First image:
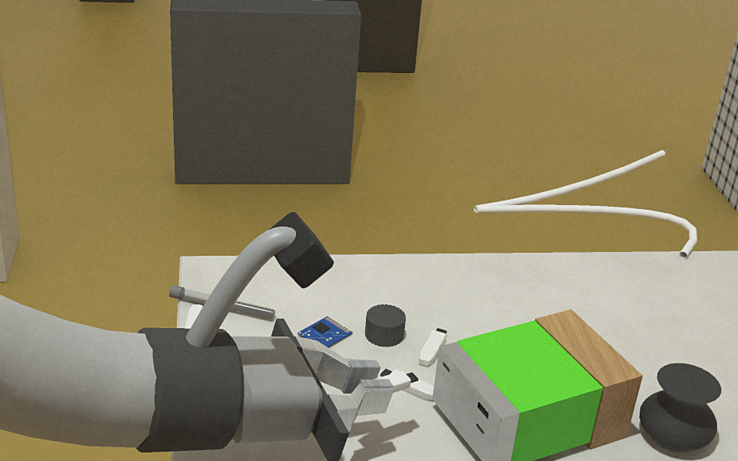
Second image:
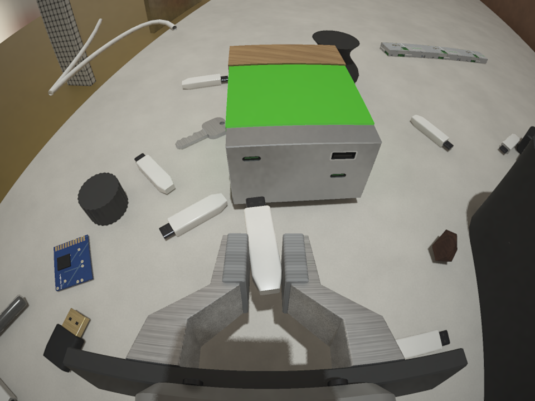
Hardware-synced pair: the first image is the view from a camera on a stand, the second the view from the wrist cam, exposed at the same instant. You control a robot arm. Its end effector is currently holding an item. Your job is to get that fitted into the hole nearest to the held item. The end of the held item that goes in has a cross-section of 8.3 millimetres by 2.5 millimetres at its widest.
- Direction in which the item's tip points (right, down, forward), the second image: [-0.15, -0.77, 0.63]
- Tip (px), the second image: (255, 198)
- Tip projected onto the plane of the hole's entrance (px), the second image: (253, 158)
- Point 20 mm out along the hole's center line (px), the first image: (419, 374)
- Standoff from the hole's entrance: 24 mm
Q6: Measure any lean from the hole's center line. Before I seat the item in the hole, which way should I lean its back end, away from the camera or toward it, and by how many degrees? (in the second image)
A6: Away from the camera, by 2 degrees.
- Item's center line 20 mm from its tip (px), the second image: (261, 237)
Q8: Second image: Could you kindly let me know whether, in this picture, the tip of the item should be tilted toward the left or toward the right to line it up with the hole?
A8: The tip should be tilted toward the right.
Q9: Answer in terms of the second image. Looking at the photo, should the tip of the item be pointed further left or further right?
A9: It should be pointed further right.
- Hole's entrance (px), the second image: (251, 158)
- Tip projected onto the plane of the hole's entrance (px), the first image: (446, 367)
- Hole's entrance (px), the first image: (446, 367)
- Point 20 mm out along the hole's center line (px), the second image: (253, 191)
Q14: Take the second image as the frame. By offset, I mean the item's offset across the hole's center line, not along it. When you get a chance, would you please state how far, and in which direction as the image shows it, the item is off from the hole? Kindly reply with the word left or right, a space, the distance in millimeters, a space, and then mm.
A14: right 1 mm
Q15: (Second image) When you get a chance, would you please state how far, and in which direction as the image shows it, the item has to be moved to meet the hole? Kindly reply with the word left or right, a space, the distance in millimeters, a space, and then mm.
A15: left 1 mm
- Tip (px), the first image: (415, 376)
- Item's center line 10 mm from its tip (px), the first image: (402, 380)
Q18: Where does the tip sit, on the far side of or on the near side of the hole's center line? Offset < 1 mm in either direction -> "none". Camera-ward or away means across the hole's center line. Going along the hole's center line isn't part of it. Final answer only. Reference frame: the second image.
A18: none
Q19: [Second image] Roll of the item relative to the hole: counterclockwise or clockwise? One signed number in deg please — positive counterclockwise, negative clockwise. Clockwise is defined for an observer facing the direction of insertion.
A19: 0
